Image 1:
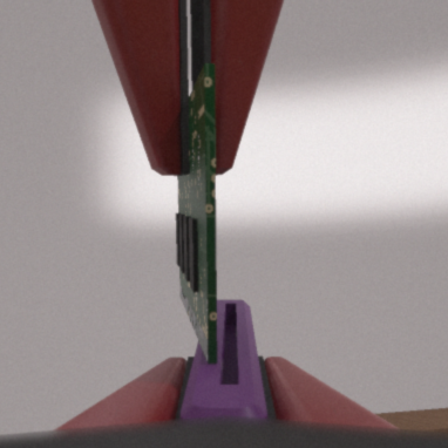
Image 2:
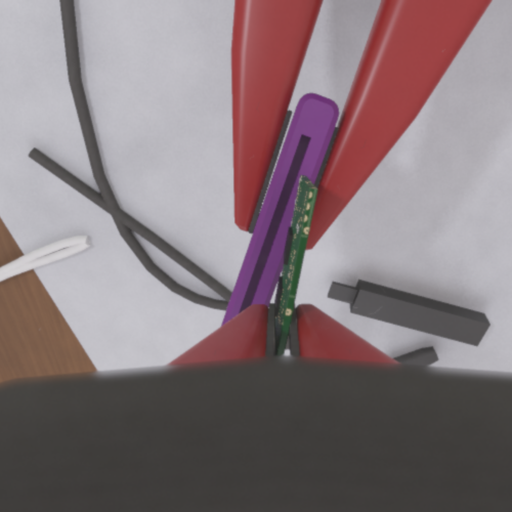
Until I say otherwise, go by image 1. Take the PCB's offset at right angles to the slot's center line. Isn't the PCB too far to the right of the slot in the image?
No
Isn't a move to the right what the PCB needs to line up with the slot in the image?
Yes
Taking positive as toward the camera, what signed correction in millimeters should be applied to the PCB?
+9.5 mm
